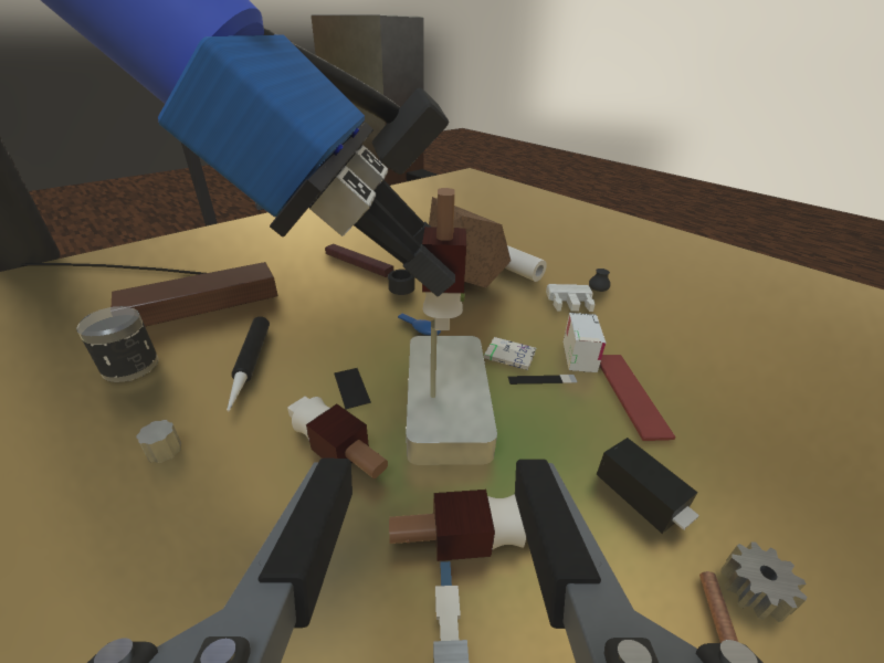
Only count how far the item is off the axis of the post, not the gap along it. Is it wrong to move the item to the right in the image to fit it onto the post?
Yes
